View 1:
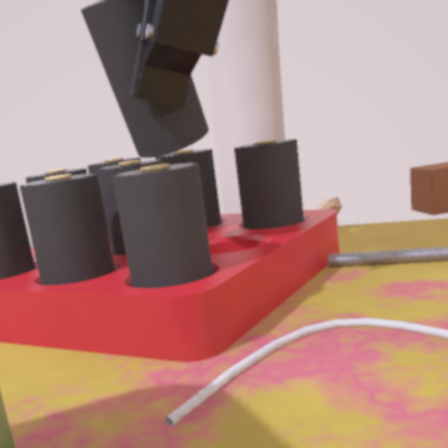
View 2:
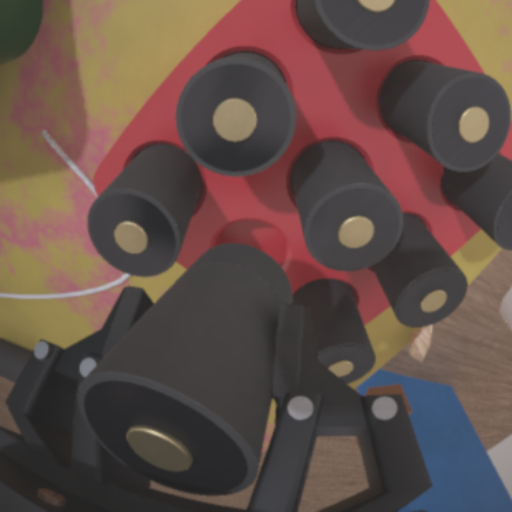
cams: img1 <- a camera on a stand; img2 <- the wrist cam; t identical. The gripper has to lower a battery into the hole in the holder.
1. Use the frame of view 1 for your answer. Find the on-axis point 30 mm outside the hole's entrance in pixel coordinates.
(222,180)
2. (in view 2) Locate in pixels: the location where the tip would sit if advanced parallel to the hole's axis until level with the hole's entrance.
(244,215)
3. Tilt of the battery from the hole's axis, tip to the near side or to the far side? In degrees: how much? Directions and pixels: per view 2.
far side, 13.2°
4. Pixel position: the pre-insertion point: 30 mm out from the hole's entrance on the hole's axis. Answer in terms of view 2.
(250,297)
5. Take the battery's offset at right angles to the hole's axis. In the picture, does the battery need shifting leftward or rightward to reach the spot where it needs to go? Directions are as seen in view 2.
It needs shifting rightward.
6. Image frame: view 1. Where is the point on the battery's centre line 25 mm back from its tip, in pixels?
(153,85)
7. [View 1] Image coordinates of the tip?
(173,142)
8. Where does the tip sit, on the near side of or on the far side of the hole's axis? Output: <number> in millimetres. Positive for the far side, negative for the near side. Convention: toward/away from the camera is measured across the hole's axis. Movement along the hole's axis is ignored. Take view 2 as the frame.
-20.0
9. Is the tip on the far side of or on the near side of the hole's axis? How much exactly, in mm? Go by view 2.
near side, 20.0 mm
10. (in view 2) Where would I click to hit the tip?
(239,292)
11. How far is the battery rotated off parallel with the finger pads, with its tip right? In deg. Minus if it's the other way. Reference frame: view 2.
0.0
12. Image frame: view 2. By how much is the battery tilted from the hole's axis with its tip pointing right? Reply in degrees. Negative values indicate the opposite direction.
12.3
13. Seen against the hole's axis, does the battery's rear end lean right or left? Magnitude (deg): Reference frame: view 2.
left, 12.3°
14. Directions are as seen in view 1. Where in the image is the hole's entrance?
(230,244)
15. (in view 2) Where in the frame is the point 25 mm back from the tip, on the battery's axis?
(216,336)
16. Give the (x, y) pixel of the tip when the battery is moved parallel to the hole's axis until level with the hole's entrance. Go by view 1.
(189,252)
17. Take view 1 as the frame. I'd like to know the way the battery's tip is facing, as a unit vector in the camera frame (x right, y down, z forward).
[0.32, 0.81, 0.50]
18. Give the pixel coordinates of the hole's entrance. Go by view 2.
(250,254)
